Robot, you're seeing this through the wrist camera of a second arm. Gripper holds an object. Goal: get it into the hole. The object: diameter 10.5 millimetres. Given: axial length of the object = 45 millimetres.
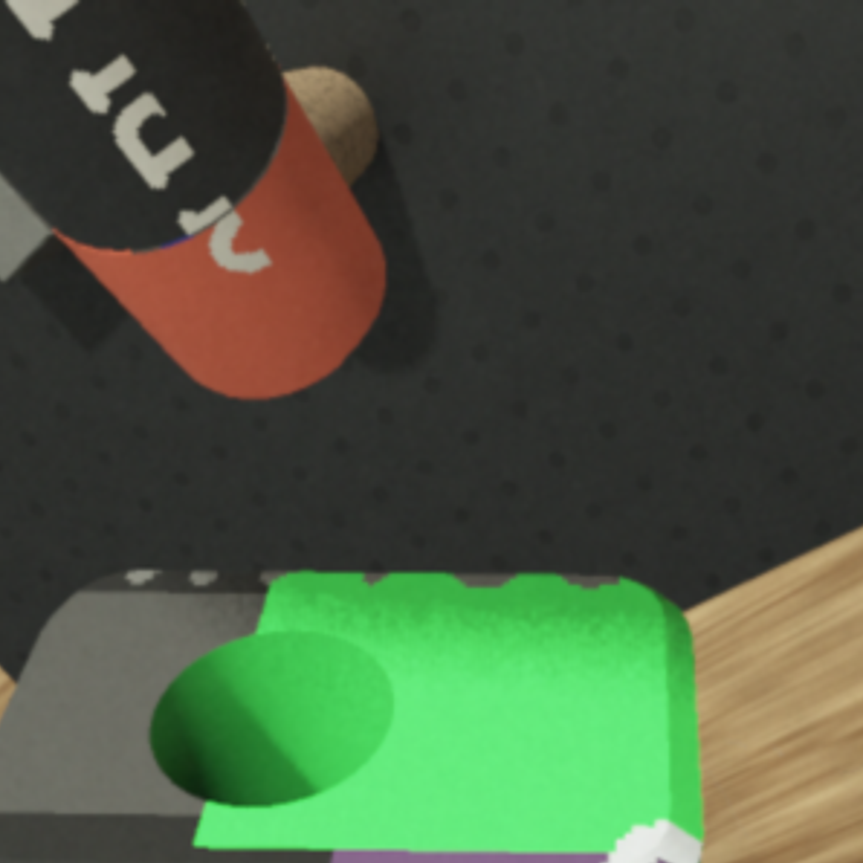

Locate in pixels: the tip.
[278, 300]

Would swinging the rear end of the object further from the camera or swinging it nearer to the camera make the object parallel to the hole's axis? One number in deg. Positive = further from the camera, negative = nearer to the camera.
+22

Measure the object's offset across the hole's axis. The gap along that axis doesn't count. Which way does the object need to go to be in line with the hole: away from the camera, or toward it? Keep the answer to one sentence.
It needs to go toward the camera.

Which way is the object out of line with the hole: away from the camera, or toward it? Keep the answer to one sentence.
It is out of line away from the camera.

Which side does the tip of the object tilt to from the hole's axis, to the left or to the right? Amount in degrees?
Right, 19°

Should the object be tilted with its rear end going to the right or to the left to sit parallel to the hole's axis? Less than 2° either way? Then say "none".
Right

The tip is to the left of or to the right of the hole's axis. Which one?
Right

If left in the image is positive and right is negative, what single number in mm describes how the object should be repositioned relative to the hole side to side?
+4.5 mm

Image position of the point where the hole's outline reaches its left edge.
[149, 741]

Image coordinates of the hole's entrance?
[273, 713]

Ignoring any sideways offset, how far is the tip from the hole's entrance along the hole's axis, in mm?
14.9 mm

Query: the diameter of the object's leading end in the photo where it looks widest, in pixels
222 px

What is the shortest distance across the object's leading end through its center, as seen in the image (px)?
175 px

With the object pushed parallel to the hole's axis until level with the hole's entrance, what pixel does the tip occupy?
[329, 553]

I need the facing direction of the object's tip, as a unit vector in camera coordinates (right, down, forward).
[0.20, 0.29, 0.94]
